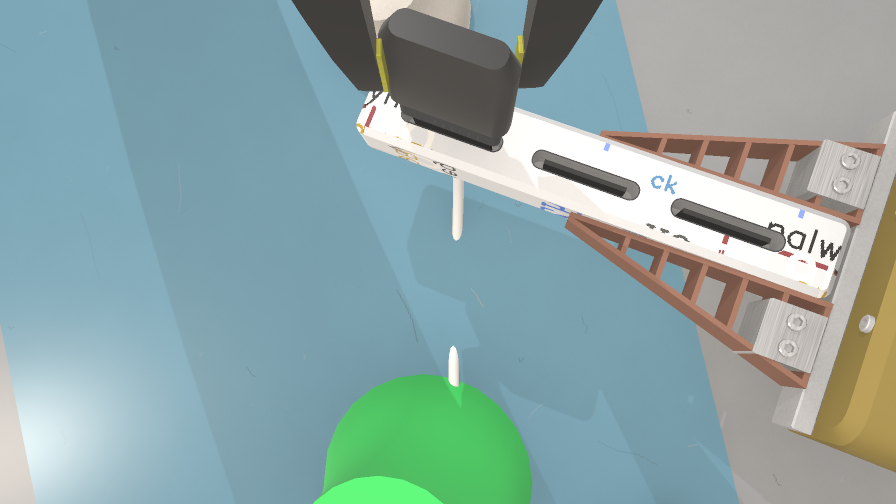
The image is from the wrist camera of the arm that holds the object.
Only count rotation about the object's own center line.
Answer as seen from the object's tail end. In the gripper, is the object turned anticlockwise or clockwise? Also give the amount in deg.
clockwise, 23°
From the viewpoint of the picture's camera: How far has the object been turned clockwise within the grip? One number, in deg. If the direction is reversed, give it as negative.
+23
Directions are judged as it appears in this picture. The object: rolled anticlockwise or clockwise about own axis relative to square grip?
clockwise
